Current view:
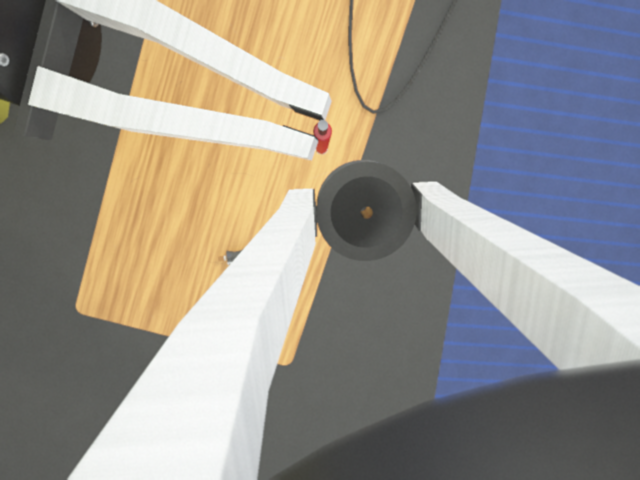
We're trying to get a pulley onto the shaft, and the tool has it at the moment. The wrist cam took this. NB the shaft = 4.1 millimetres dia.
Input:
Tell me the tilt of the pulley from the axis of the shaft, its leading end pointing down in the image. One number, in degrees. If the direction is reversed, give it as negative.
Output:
-5
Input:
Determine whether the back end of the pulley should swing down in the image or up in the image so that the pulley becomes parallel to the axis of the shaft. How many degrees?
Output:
up, 5 degrees
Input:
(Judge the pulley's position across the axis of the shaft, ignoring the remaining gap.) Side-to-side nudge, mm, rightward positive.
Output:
-15.5 mm
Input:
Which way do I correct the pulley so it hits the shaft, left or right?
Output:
left
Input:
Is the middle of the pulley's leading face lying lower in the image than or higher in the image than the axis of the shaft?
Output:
lower
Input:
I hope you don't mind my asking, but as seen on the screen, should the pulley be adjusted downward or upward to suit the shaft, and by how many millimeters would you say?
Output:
Upward, 32.0 mm
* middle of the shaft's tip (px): (323, 125)
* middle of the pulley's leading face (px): (361, 205)
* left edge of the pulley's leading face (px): (316, 205)
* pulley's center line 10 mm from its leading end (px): (364, 209)
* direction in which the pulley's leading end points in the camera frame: [-0.03, -0.21, 0.98]
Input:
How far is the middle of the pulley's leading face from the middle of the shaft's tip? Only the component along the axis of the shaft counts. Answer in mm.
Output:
Hard to tell from nearly end-on: roughly 0 to 14 mm. A side view would help.
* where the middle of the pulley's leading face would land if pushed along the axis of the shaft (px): (361, 205)
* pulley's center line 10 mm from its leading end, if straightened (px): (364, 207)
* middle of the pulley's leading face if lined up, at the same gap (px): (323, 124)
